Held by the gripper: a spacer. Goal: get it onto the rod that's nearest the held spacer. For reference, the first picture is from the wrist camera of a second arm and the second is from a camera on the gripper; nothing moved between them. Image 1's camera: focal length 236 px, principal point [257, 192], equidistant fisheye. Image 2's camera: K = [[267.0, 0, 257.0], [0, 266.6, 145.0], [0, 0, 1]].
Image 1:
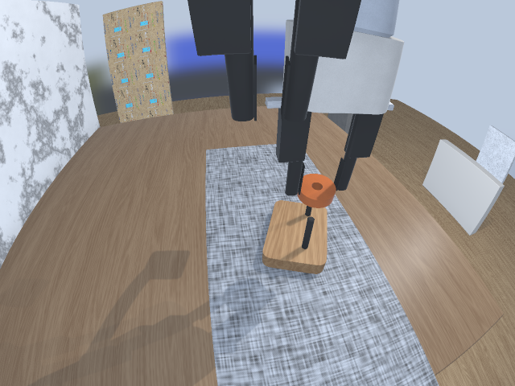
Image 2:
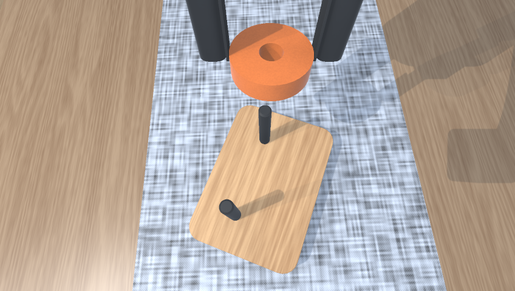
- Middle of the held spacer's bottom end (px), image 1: [315, 194]
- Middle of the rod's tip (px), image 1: [311, 218]
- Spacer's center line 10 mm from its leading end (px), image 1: [316, 187]
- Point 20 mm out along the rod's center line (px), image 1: [313, 206]
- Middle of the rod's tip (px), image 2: [265, 110]
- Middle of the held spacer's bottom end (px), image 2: [270, 69]
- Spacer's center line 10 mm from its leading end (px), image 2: [271, 55]
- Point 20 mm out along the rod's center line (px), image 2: [265, 94]
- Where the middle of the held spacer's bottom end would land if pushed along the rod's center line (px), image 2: [268, 106]
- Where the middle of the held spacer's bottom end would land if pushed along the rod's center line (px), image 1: [309, 220]
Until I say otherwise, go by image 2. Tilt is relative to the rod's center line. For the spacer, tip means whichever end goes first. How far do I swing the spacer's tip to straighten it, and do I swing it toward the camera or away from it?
7°, away from the camera
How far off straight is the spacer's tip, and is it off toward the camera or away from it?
7°, toward the camera
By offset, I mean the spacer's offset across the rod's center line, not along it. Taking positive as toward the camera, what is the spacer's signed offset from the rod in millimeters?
-3.2 mm
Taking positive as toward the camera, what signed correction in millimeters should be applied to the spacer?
+3.2 mm
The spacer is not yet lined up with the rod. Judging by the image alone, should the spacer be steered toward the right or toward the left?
Toward the left
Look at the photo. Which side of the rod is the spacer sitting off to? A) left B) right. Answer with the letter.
B
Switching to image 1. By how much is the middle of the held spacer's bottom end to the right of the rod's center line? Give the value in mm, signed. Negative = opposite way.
-0.9
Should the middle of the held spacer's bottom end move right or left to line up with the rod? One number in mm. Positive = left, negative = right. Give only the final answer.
-0.9
